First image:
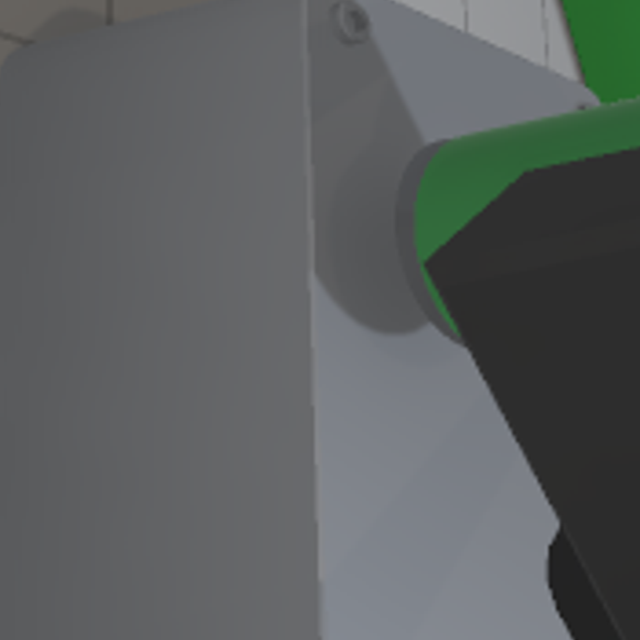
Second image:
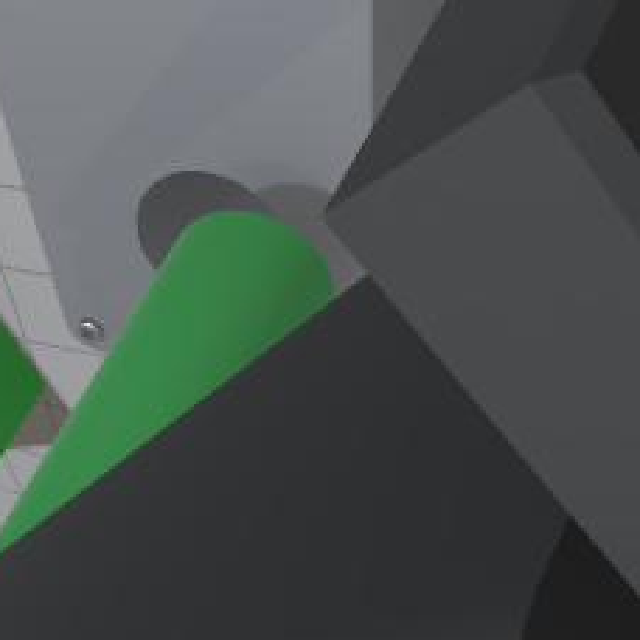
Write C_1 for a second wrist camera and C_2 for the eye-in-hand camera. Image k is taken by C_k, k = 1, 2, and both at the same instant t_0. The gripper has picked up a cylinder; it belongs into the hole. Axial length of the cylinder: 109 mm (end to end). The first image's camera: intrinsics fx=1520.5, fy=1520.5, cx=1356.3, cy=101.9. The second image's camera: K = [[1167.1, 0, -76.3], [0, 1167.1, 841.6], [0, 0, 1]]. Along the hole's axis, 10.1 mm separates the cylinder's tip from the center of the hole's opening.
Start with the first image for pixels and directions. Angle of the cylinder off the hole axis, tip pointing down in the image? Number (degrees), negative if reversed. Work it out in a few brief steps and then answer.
Tip at (495, 243)
10 mm back along its center line: (586, 225)
If it were straight, that would be at (587, 222)
The difference has a component of 2.5 px down in the image
At about 9.71 px/mm, that's 2.5 / 9.71 = 0.3 mm
Its tail end leans asin(0.3 / 10) = 2° that way, so its tip points up in the image
So: -2
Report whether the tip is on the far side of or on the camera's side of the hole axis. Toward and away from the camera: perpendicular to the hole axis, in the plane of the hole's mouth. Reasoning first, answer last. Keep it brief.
The first image: tip at (495, 243), hole at (470, 244)
The second image: tip at (250, 286), hole at (212, 245)
Let g be the gap along the axis, d the offset away from the first image's camera, and s the offset downward in the first image
s ≈ 0.5 mm
In the first image it looks 2.1 mm out along the axis: 0.84 g + 0.54 d = 2.1
In the second image it looks 7.3 mm across the axis (right is positive): -0.64 d - 0.77 s = 7.3
Solving: g = 10.2 mm, d = -12.0 mm
So: camera's side
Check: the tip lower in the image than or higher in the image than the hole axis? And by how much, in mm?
lower, 0.5 mm
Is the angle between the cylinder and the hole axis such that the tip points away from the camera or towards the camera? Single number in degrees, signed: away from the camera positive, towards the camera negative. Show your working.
If it were straight, the cylinder would be seen about 58° from end-on
It's seen about 56° from end-on
Its tail end leans 58 - 56 = 2° towards the camera, so its tip points away from the camera
So: 2
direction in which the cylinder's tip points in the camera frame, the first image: [-0.98, 0.20, 0.07]
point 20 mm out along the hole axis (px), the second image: (146, 352)
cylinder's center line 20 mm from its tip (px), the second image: (184, 399)
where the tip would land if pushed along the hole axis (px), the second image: (284, 230)
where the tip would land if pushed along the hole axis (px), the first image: (402, 266)
